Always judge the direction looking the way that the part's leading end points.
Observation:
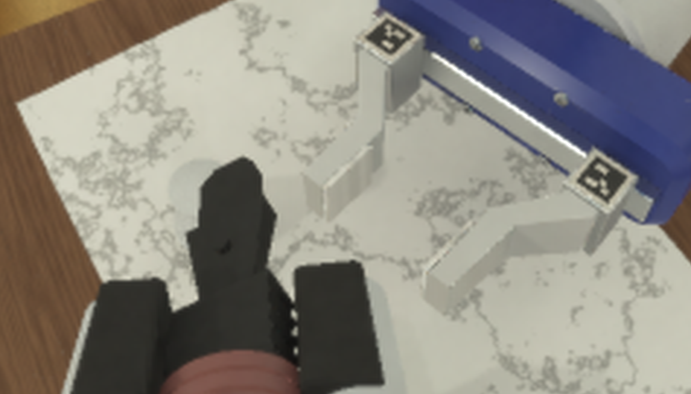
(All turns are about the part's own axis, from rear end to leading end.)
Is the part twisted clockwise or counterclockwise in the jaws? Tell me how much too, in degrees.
counterclockwise, 23 degrees
